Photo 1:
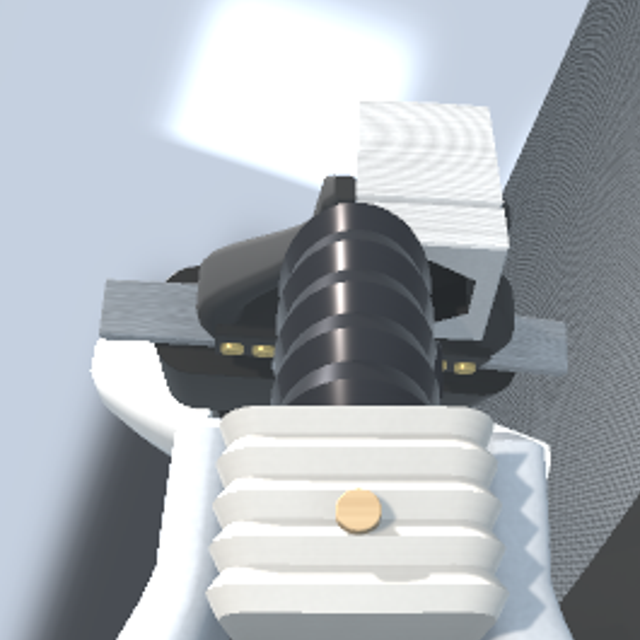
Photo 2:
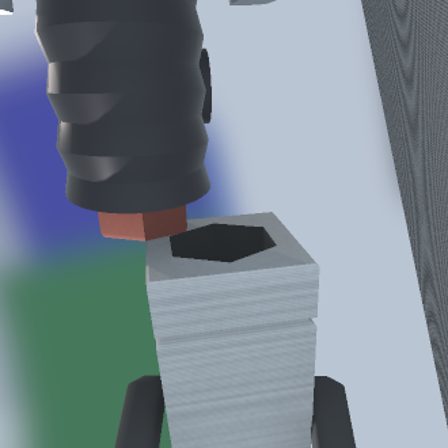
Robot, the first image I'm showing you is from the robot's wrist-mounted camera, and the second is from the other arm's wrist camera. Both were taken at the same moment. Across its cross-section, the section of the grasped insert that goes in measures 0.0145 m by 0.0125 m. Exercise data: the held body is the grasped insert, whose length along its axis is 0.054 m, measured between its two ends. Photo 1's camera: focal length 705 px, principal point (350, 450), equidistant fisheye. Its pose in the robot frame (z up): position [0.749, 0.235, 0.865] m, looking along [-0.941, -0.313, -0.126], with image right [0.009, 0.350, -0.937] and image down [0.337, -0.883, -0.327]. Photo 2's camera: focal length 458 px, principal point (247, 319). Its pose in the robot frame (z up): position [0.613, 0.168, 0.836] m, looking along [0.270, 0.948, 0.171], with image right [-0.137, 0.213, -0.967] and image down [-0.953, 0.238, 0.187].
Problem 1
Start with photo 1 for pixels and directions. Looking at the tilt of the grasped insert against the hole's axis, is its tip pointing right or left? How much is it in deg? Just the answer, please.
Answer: left, 2 degrees
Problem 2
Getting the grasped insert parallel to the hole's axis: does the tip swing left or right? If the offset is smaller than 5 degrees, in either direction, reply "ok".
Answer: ok
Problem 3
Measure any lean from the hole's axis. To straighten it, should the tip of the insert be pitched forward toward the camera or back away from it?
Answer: The tip should be pitched forward toward the camera.
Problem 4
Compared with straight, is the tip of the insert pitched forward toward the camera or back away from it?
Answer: The tip is pitched back away from the camera.
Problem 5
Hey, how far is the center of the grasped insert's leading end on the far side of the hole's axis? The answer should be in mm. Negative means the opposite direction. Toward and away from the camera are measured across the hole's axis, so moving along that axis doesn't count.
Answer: -8.3
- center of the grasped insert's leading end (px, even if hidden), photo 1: (354, 262)
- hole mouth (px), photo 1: (424, 295)
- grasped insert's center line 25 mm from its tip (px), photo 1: (355, 415)
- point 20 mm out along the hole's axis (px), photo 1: (427, 411)
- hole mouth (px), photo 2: (221, 240)
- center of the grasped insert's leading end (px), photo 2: (145, 228)
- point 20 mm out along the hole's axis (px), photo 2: (211, 86)
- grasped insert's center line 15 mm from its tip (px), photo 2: (133, 123)
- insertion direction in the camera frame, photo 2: [0.03, 0.87, 0.50]
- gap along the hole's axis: 0.5 mm
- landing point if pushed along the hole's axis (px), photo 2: (145, 231)
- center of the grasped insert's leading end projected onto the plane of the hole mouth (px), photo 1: (354, 260)
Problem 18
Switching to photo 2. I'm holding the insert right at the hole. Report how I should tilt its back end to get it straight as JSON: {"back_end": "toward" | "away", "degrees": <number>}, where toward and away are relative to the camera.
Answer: {"back_end": "toward", "degrees": 2}
